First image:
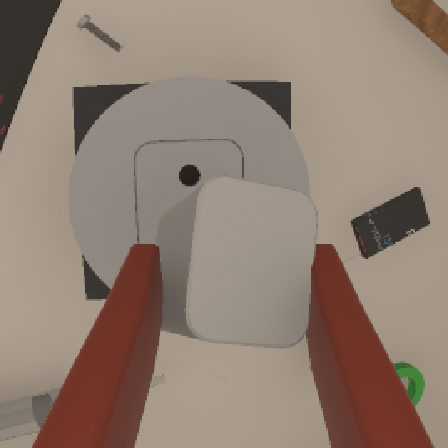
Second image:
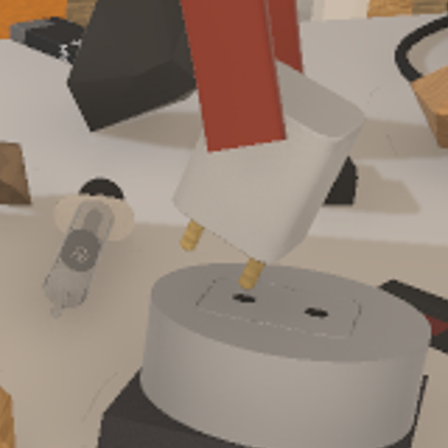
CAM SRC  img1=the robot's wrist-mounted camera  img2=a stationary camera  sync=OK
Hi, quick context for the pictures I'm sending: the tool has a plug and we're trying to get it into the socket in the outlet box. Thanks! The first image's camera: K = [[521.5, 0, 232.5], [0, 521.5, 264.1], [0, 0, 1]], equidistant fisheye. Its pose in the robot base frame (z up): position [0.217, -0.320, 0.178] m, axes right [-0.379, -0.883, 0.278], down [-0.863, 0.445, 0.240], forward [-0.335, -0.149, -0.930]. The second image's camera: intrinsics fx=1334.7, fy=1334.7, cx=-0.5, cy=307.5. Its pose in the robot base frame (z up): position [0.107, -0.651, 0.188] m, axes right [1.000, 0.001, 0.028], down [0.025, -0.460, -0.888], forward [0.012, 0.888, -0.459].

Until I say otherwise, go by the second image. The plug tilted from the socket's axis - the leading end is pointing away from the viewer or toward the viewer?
away

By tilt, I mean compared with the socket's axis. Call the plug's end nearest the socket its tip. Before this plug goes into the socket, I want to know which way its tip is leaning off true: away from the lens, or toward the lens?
Away from the lens

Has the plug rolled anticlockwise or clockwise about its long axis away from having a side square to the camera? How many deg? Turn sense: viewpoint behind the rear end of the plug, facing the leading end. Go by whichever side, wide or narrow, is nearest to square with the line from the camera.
clockwise, 15°

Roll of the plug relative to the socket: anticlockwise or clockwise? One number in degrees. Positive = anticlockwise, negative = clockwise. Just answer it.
-12

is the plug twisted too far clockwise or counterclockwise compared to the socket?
clockwise

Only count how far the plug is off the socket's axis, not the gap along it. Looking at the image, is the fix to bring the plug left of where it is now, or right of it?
The fix is to bring it right.

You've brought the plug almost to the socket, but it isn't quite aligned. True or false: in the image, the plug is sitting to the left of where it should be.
True

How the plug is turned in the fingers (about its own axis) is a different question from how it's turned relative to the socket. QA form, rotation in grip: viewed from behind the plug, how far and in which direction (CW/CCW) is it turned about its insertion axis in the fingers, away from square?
6° CW

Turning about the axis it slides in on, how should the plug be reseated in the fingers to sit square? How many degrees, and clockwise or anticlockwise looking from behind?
6 degrees anticlockwise

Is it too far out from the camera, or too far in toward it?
Too far out from the camera, 5.5 mm.
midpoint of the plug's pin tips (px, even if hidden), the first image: x=185, y=275
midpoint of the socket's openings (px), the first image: x=190, y=207
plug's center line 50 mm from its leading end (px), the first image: x=249, y=263
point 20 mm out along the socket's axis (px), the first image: x=196, y=219
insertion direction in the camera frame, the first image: [-0.15, -0.25, 0.96]
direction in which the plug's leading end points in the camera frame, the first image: [-0.34, 0.07, 0.94]
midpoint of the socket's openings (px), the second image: x=280, y=305
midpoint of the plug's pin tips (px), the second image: x=215, y=266
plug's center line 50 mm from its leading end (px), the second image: x=291, y=108
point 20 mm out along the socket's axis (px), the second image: x=291, y=233
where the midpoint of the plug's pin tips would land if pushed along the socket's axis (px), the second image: x=212, y=289
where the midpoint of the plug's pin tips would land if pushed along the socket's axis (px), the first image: x=184, y=270
